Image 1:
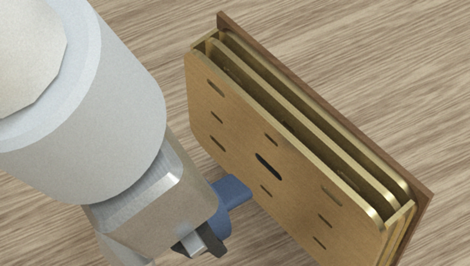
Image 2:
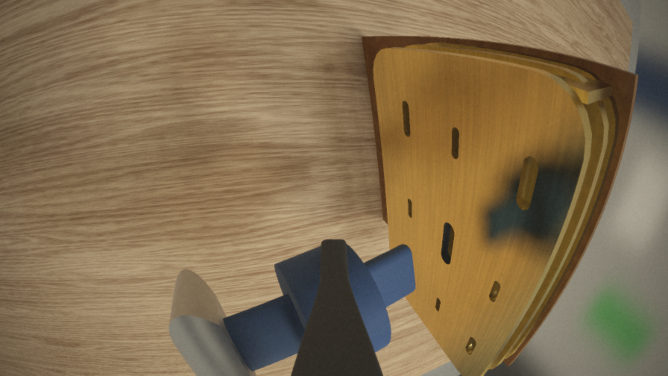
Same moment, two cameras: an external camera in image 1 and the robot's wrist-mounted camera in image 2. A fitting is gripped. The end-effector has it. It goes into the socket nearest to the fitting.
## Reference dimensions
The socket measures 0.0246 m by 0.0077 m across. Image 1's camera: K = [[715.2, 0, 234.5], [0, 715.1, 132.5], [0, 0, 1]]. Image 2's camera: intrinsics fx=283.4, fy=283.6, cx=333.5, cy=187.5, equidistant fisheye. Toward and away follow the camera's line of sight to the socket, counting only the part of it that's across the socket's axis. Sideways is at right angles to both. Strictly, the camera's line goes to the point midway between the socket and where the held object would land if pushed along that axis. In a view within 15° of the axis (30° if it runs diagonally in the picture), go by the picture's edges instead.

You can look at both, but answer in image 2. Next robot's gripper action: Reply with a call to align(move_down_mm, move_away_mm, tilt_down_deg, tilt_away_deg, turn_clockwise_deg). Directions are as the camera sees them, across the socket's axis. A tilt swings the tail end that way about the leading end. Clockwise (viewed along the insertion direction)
align(-1.9, 1.9, -4, 9, 17)
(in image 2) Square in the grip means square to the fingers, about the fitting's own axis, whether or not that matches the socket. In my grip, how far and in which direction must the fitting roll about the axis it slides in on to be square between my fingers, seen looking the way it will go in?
17° clockwise
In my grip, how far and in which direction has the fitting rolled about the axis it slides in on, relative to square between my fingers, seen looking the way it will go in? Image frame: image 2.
17° counterclockwise
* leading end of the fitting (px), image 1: (241, 185)
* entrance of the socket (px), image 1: (268, 166)
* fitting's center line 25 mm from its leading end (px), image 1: (208, 204)
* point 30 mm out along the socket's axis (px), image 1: (232, 195)
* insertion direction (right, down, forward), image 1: [0.75, -0.56, 0.36]
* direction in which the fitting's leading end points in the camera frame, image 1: [0.79, -0.42, 0.44]
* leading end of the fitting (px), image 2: (409, 267)
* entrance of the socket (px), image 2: (447, 244)
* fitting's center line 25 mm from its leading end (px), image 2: (358, 295)
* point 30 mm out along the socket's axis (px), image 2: (389, 271)
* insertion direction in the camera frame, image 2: [0.93, -0.32, 0.21]
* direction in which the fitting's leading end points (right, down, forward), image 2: [0.88, -0.30, 0.37]
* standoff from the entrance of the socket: 22 mm
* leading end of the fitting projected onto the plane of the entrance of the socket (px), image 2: (450, 247)
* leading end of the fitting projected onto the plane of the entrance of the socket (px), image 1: (268, 164)
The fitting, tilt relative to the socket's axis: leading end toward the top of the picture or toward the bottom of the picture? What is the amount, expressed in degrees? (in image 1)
8° down
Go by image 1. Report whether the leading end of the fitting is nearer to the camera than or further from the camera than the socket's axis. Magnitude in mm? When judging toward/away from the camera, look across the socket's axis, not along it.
2 mm nearer
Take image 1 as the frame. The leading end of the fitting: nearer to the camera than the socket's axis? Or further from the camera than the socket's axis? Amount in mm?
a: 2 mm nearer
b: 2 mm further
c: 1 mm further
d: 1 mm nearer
a
